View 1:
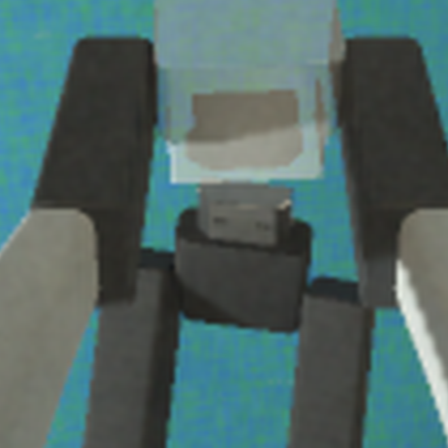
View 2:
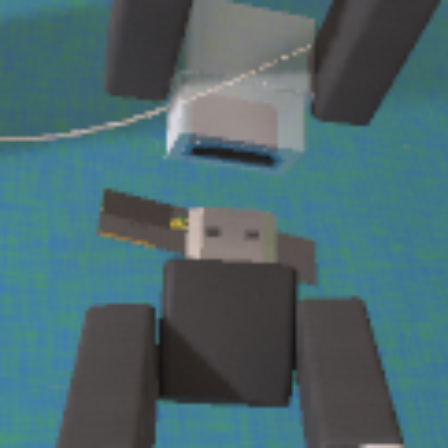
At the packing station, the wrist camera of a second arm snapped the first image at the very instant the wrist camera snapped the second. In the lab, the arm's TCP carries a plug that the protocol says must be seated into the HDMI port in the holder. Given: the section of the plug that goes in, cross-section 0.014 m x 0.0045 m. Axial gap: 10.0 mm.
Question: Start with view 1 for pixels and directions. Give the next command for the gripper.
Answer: Roll the plug 12° clockwise, as seen from its tail end. Then push it straight in.

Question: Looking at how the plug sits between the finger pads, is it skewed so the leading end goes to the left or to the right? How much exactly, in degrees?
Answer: right, 4°
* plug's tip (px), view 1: (244, 193)
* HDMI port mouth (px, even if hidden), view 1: (244, 148)
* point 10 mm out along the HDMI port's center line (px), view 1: (243, 193)
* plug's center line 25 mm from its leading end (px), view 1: (242, 291)
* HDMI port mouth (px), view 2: (234, 154)
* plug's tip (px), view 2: (232, 212)
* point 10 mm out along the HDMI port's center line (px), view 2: (232, 212)
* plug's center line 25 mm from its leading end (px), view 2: (226, 368)
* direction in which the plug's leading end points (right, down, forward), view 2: [0.04, -0.94, 0.35]
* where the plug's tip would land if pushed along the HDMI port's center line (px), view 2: (235, 155)
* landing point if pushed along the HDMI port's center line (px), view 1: (245, 148)
